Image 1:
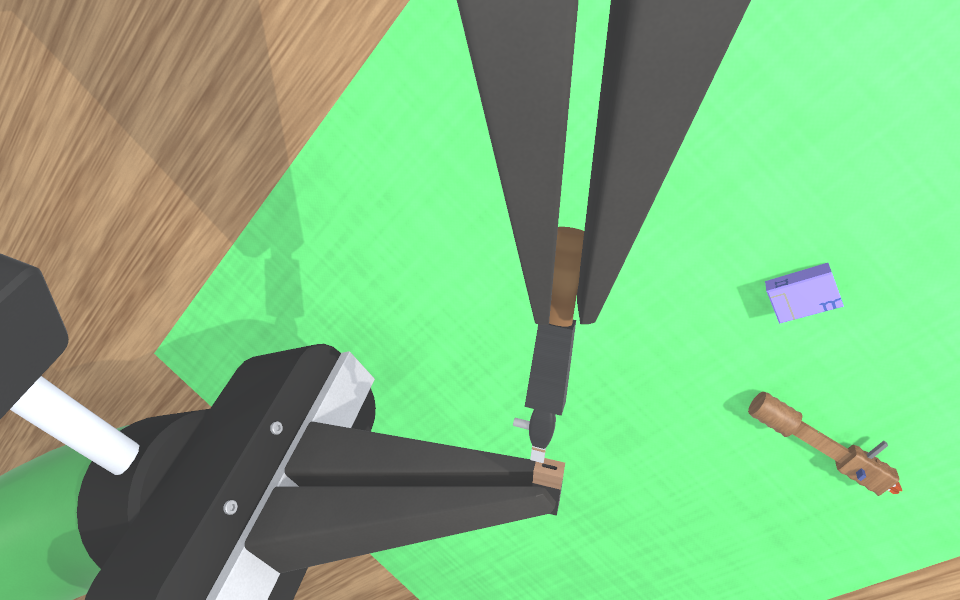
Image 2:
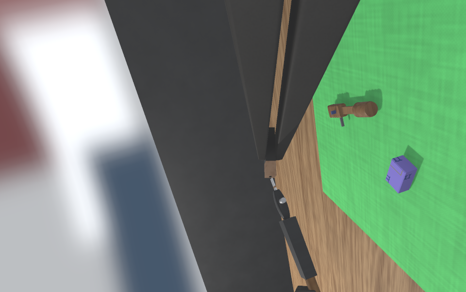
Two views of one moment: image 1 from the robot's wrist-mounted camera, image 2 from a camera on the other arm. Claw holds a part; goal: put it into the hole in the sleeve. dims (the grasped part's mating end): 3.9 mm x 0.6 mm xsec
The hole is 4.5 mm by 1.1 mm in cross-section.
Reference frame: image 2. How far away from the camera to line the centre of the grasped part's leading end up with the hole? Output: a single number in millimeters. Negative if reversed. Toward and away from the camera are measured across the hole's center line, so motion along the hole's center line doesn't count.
3.7
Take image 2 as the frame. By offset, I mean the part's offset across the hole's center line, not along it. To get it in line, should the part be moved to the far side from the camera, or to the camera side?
To the far side from the camera, 3.7 mm.
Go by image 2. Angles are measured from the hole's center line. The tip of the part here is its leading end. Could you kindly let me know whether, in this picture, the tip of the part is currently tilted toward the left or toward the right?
The tip is tilted toward the left.
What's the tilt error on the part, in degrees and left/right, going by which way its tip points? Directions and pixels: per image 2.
19° left
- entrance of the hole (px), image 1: (549, 466)
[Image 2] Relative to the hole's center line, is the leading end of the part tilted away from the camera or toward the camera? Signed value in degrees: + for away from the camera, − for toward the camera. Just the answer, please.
-3
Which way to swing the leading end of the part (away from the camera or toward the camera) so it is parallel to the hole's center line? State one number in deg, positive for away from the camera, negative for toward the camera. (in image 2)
3
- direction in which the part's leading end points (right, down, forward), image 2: [-0.33, -0.91, 0.25]
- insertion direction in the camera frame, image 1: [0.02, 0.69, 0.72]
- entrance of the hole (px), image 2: (270, 176)
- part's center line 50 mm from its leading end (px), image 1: (559, 305)
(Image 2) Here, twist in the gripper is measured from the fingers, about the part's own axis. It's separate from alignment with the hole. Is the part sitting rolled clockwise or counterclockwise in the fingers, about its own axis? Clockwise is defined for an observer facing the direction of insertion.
clockwise
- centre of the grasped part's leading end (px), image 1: (537, 461)
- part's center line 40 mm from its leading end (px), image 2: (304, 263)
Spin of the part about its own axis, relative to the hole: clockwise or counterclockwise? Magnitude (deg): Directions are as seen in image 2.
clockwise, 2°
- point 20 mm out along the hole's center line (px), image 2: (271, 218)
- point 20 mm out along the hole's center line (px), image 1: (553, 428)
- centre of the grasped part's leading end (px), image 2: (271, 178)
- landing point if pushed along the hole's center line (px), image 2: (271, 175)
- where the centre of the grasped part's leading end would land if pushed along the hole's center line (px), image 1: (536, 463)
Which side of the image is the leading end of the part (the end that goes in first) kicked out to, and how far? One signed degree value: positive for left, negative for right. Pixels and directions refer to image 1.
2°
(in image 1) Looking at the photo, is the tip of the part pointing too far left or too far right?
It's pointing too far left.
